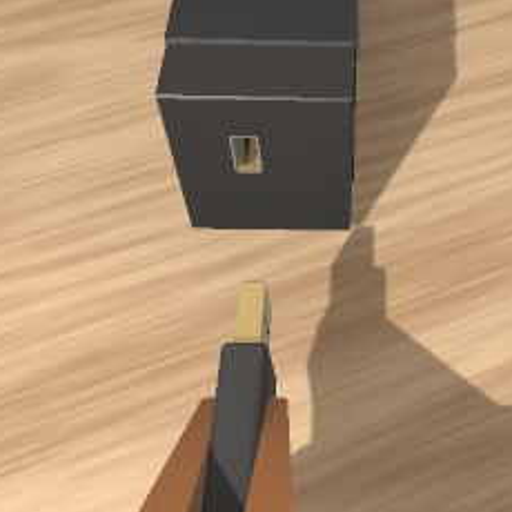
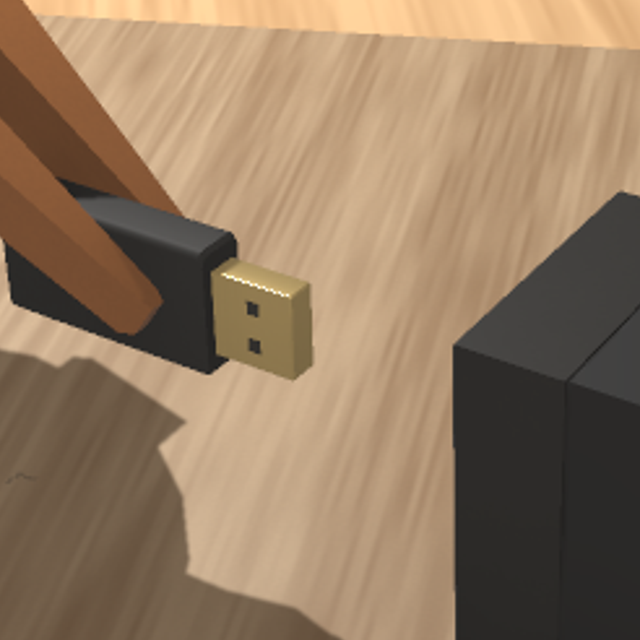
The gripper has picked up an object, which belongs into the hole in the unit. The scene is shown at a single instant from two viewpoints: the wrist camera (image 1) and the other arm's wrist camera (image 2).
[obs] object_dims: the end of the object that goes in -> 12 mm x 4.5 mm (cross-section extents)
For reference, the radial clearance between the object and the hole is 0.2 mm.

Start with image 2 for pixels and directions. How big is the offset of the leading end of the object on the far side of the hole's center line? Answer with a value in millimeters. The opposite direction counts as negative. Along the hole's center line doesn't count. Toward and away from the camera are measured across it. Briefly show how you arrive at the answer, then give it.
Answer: Image 2: tip at (302, 332), hole at (548, 389)
Image 1: tip at (256, 296), hole at (246, 154)
Let g be the gap along the axis, d the offset away from image 2's camera, and s the offset downward in image 2
s ≈ 2.9 mm
In image 2 it looks 30.3 mm out along the axis: 0.92 g - 0.39 d = 30.3
In image 1 it looks 25.2 mm out along the axis: 0.83 g + 0.41 d + 0.37 s = 25.2
Solving: g = 31.1 mm, d = -4.2 mm
Final answer: -4.2
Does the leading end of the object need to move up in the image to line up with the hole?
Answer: yes
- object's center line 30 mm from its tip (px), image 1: (239, 473)
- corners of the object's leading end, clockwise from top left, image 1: (240, 281), (265, 281), (272, 309), (248, 309)
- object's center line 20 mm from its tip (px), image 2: (172, 288)
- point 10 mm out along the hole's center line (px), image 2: (474, 364)
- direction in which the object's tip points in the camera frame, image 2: [0.84, 0.29, -0.45]
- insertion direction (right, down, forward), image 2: [0.84, 0.29, -0.45]
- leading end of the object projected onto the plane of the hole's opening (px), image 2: (526, 408)
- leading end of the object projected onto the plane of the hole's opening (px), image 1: (271, 153)
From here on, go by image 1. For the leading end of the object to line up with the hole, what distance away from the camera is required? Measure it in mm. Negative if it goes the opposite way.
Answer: 1.1
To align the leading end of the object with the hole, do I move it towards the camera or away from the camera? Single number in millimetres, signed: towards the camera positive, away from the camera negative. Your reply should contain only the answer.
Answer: -1.1
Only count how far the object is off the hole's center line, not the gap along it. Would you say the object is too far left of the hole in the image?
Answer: No
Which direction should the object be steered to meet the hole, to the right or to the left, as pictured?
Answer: It should be steered to the left.
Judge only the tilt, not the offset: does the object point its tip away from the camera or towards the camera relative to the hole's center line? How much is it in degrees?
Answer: 0°
